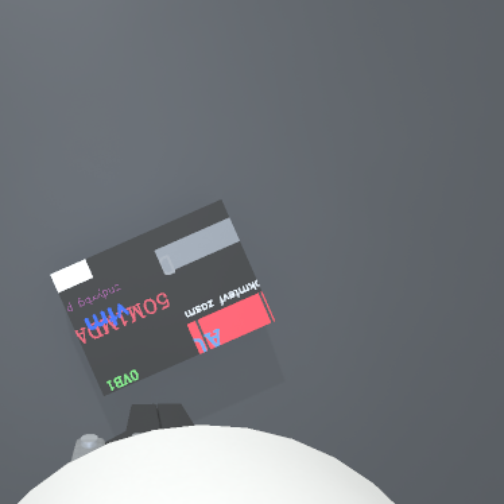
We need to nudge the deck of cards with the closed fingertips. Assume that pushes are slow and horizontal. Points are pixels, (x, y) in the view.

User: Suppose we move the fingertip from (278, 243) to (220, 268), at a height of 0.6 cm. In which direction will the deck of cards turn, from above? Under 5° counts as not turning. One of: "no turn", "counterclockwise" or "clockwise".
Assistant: no turn
